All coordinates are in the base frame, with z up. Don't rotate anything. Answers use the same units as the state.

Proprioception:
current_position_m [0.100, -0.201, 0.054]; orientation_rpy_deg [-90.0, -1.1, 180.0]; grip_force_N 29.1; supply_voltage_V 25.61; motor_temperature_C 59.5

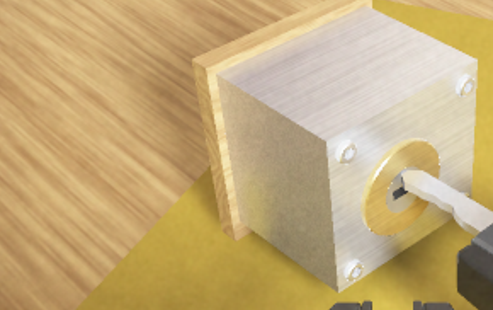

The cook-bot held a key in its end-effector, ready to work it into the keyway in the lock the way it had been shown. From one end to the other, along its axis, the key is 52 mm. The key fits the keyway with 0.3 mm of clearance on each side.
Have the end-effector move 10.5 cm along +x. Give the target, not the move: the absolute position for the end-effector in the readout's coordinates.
[0.205, -0.201, 0.054]
